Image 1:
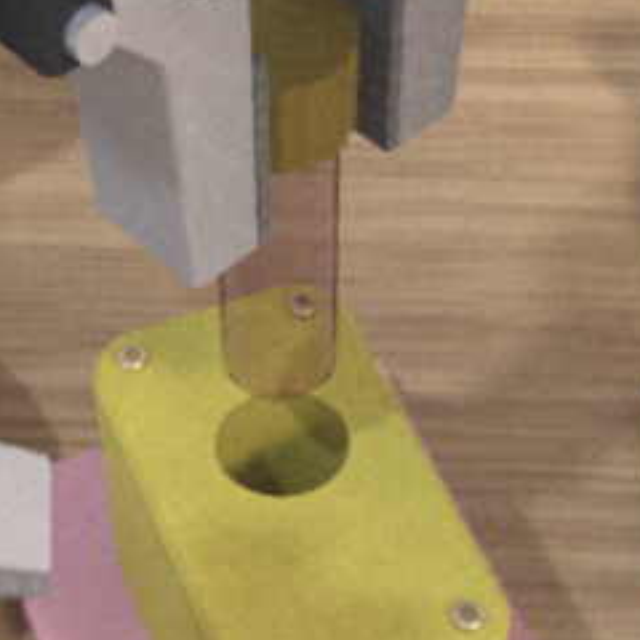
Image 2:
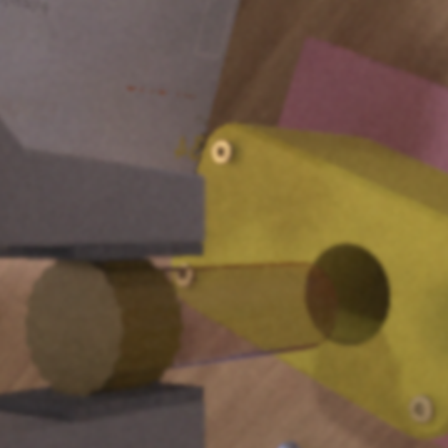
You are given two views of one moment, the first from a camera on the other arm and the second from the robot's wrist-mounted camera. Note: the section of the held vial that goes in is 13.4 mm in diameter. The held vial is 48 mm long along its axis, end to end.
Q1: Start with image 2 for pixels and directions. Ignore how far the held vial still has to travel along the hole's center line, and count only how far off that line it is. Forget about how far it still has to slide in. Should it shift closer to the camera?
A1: No

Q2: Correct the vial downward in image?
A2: No

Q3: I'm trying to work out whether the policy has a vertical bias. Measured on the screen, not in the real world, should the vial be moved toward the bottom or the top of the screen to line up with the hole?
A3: Top

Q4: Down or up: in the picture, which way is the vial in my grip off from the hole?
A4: down
